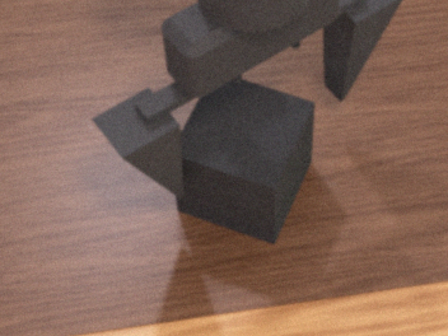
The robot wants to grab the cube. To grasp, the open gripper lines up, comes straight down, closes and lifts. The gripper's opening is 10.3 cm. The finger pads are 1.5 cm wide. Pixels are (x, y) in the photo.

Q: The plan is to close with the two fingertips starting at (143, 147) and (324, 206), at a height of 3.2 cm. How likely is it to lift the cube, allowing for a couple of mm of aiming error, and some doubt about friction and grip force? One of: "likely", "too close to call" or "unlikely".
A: likely
